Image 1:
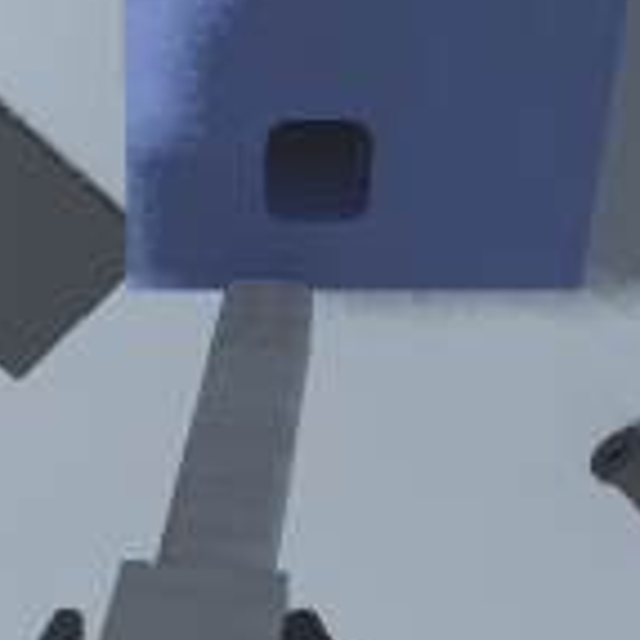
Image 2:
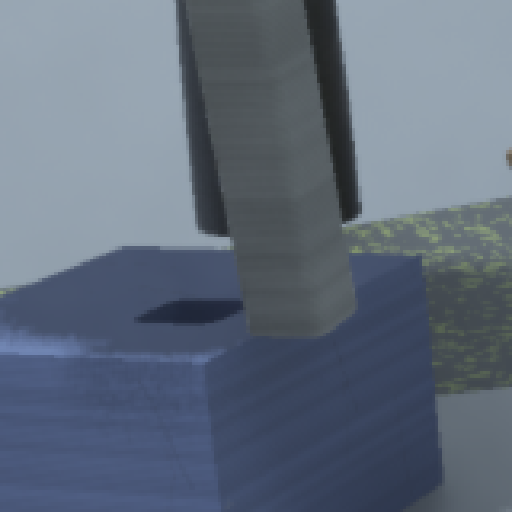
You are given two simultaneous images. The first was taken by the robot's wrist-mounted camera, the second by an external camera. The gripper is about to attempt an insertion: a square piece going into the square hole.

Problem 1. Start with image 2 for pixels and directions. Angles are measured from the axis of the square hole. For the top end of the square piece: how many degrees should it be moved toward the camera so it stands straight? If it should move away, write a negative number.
-6.5°

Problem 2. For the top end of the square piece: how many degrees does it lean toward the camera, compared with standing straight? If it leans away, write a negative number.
+6.5°

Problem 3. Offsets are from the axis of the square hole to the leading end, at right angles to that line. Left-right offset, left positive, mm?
-14 mm

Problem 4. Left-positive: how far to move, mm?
14 mm

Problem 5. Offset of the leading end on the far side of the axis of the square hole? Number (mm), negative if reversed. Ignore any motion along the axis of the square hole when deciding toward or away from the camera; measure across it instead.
-15

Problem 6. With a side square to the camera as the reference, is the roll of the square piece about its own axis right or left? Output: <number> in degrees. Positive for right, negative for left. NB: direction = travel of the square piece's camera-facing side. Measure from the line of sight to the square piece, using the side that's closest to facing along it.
-32.5
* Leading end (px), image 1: (268, 320)
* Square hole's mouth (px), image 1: (318, 172)
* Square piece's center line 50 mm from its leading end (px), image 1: (223, 541)
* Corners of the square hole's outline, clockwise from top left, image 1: (266, 119), (375, 120), (367, 222), (262, 221)
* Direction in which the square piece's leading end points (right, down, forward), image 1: [0.13, -0.61, 0.78]
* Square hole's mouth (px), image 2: (194, 311)
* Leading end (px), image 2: (303, 320)
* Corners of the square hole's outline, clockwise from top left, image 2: (124, 322), (179, 297), (262, 300), (210, 325)
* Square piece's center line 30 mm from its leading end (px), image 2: (262, 96)
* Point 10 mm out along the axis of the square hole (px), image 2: (185, 237)
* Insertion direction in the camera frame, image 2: [0.06, 0.96, 0.27]
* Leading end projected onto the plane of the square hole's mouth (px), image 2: (304, 327)
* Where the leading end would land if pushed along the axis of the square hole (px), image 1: (267, 317)

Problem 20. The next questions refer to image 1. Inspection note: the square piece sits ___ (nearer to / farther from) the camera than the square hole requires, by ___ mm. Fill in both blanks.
Farther from, 19 mm

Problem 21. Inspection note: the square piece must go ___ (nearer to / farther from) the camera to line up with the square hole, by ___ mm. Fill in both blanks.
Nearer to, 19 mm
